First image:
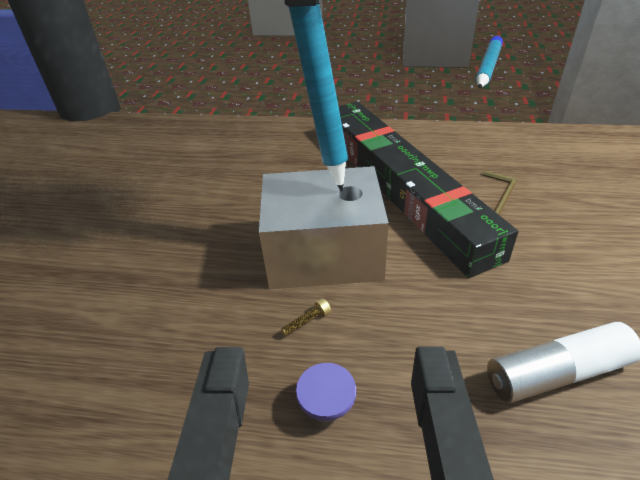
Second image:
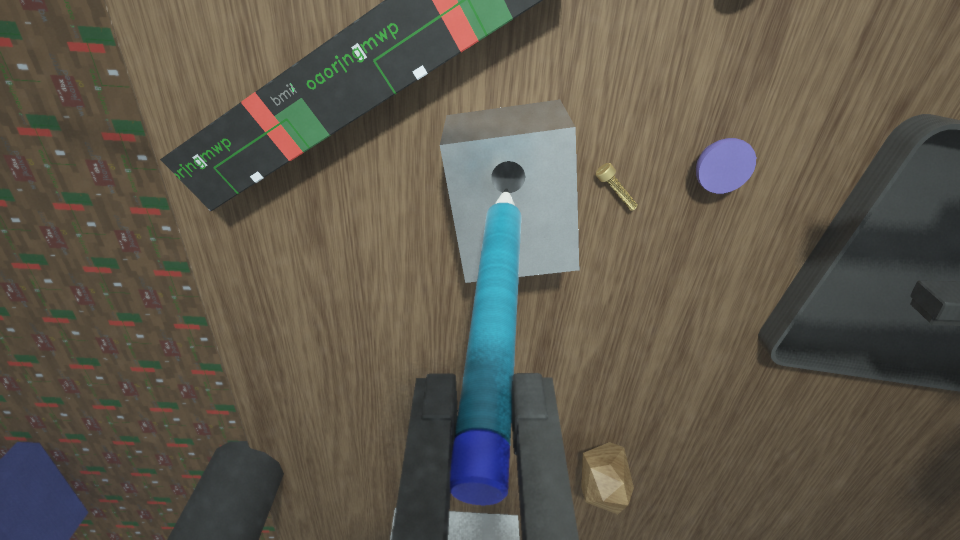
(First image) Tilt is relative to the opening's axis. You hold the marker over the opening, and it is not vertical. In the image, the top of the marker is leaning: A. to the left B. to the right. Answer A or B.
A

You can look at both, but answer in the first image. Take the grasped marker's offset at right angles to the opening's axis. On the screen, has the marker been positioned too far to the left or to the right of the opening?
It has been positioned too far to the left.

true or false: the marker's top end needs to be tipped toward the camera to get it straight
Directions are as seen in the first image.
true

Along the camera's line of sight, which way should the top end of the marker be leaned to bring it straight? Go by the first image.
Toward the camera

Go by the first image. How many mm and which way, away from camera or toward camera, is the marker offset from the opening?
1.0 mm away from the camera.
